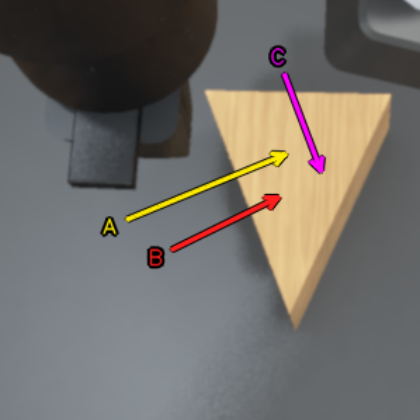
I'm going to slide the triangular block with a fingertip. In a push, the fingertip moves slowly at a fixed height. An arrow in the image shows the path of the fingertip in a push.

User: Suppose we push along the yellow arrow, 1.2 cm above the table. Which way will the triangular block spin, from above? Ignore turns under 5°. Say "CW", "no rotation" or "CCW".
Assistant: CW
